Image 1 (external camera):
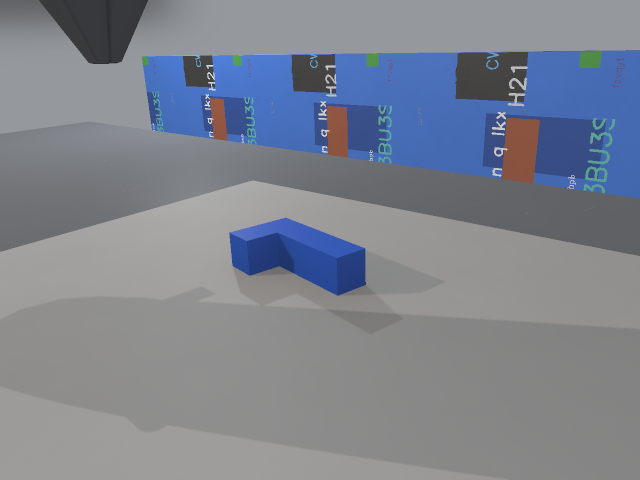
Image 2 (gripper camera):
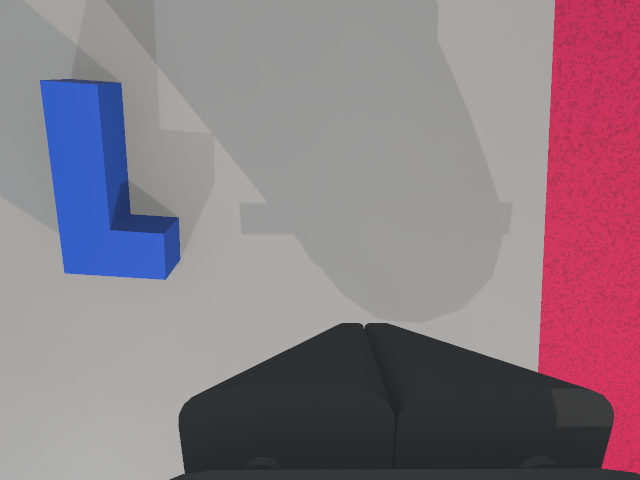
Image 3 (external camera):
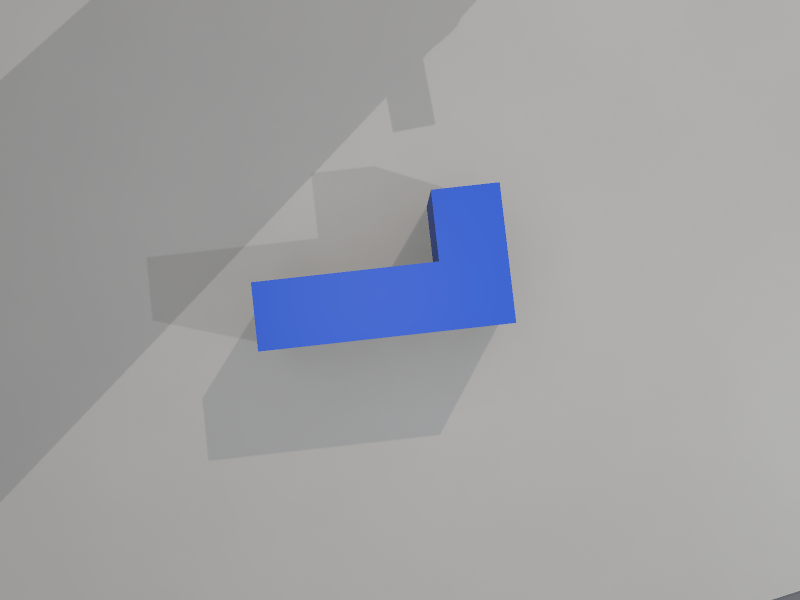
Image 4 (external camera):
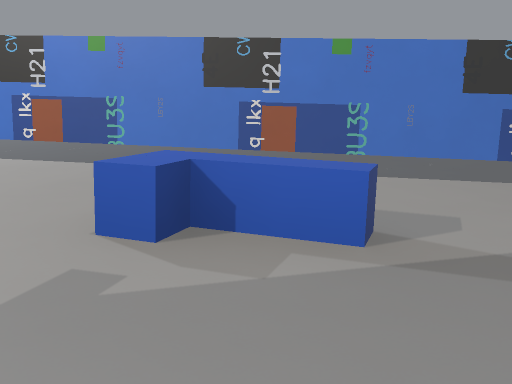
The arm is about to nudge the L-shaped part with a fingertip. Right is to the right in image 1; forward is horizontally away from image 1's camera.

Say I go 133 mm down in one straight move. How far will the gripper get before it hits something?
All the way
